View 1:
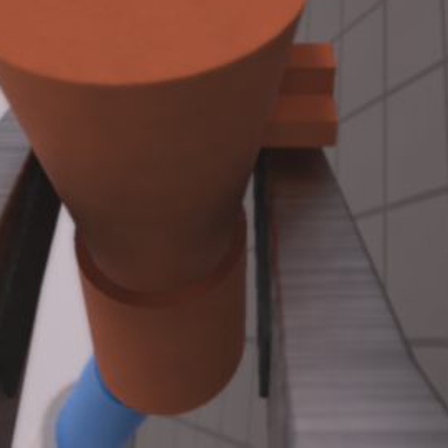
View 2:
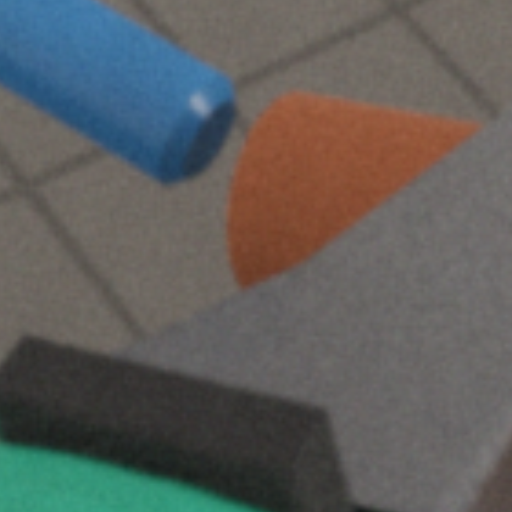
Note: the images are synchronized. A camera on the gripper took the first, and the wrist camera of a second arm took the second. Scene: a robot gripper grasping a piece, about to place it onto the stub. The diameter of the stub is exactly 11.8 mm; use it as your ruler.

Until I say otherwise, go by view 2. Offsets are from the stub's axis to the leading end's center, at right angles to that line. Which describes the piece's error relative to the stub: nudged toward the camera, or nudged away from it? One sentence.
It's nudged away from the camera.
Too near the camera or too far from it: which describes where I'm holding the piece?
Too far from it.
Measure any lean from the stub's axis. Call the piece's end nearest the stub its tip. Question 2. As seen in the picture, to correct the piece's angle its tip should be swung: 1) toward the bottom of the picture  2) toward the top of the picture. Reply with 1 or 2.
2
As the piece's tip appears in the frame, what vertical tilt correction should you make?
Tip tilted up
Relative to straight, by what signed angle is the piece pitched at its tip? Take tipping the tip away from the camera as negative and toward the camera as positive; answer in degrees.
-11°
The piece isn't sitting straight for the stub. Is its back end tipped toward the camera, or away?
Toward
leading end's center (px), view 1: (170, 334)
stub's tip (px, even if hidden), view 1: (138, 356)
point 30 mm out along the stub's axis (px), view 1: (203, 257)
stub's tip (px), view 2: (209, 139)
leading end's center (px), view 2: (279, 197)
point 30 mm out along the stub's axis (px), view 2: (479, 300)
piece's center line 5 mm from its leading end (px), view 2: (326, 206)
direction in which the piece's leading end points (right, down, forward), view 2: [-0.84, -0.13, 0.53]
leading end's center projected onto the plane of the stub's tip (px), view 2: (208, 154)
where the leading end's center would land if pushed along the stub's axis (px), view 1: (154, 358)
